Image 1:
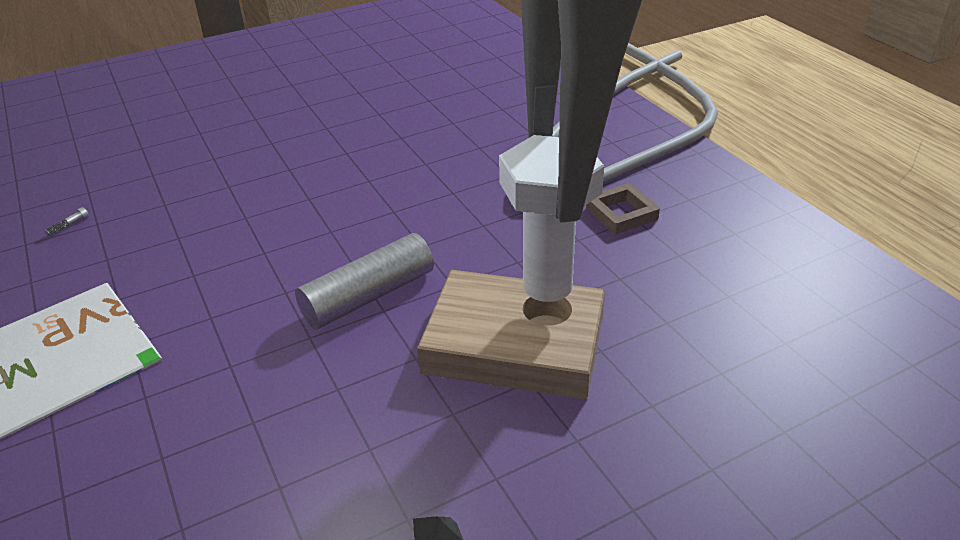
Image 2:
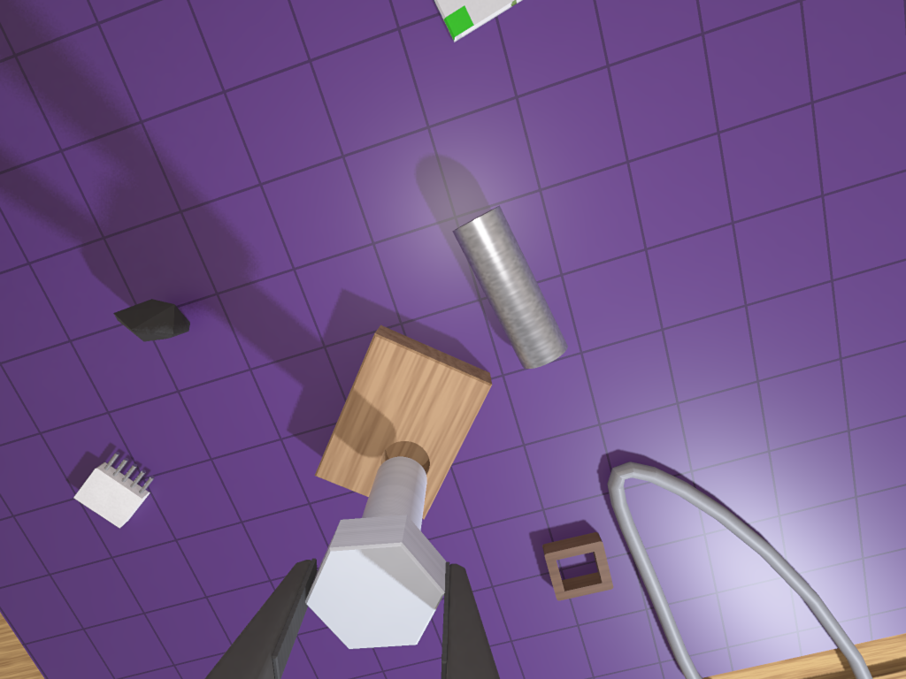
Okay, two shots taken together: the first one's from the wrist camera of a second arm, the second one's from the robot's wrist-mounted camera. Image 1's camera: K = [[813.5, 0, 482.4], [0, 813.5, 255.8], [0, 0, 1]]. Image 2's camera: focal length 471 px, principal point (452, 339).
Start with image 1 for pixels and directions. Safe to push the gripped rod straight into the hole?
Yes. It's lined up and straight, so push it straight in.
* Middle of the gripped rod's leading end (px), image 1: (547, 285)
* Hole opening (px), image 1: (547, 308)
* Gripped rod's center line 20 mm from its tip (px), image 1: (549, 233)
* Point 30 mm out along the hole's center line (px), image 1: (549, 232)
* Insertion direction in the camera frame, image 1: [0.03, 0.79, 0.62]
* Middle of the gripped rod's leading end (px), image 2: (401, 479)
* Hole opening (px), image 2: (405, 463)
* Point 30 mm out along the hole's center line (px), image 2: (392, 522)
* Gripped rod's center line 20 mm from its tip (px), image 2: (391, 521)
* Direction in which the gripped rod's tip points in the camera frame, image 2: [0.02, -0.25, 0.97]
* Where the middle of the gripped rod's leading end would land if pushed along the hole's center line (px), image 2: (405, 463)
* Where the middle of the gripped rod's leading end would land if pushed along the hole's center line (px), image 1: (547, 309)
